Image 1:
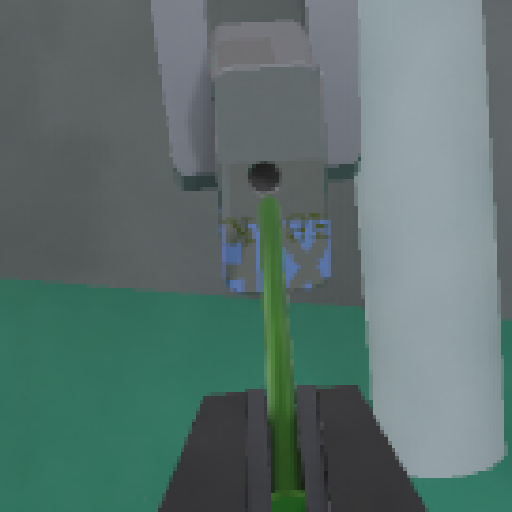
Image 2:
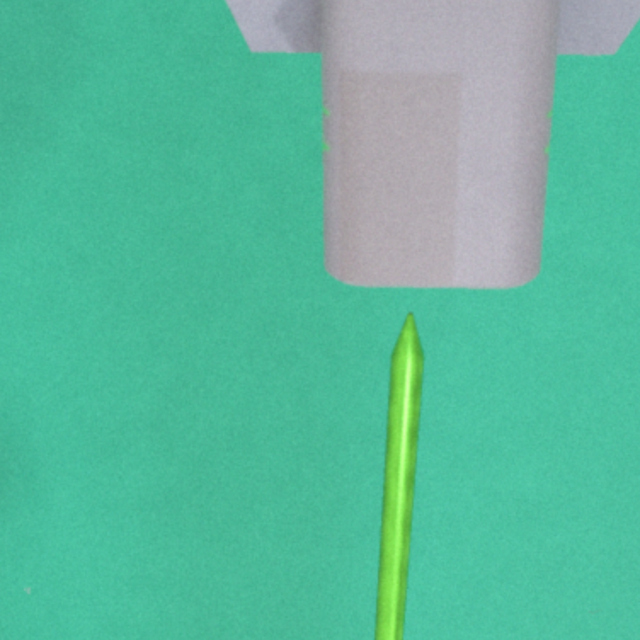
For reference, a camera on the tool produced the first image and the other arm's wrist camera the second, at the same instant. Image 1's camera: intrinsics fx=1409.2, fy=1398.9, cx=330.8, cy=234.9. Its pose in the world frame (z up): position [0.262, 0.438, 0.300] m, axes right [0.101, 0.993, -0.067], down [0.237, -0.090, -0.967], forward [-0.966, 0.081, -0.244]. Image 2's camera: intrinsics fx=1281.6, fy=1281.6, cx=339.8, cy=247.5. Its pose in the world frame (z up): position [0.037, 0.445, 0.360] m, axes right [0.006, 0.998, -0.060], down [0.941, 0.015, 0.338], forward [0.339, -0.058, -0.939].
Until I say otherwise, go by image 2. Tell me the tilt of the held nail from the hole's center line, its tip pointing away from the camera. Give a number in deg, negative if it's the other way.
-3
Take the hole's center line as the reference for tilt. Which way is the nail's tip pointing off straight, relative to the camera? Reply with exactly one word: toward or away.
toward
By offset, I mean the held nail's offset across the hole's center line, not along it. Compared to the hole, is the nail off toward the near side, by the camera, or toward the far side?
Toward the near side, 1.2 mm.
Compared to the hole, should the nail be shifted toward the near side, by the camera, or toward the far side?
Toward the far side, 1.2 mm.
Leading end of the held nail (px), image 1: [267, 195]
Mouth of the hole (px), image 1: [264, 178]
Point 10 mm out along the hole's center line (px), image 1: [268, 202]
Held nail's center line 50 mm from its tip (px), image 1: [280, 384]
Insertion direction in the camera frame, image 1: [-0.10, -0.36, 0.93]
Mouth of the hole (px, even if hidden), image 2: [413, 191]
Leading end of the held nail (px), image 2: [410, 313]
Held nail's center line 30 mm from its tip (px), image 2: [392, 576]
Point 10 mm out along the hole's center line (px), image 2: [411, 299]
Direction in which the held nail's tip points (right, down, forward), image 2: [0.03, -0.86, -0.50]
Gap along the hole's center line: 10.7 mm
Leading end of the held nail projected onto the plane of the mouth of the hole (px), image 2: [413, 197]
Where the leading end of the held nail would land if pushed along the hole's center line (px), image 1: [263, 170]
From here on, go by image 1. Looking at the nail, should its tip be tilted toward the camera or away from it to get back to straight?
away
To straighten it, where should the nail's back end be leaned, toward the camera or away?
It should be leaned toward the camera.
